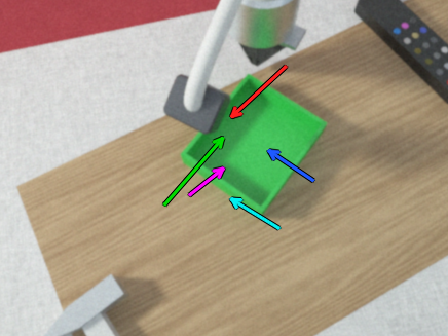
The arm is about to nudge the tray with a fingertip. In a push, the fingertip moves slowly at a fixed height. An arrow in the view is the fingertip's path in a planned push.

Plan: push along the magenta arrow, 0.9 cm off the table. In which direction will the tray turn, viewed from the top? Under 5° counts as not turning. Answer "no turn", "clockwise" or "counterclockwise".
no turn
